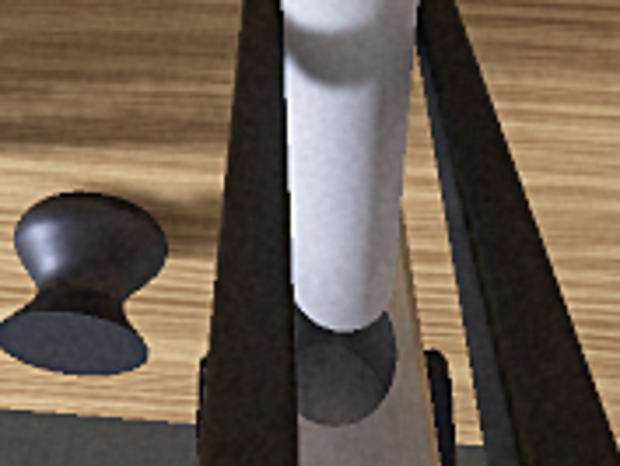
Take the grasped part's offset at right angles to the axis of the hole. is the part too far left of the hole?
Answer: no

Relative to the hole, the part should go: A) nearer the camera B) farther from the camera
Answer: A

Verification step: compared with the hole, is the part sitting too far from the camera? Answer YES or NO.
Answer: YES

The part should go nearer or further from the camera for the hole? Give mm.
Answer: Nearer, 2 mm.
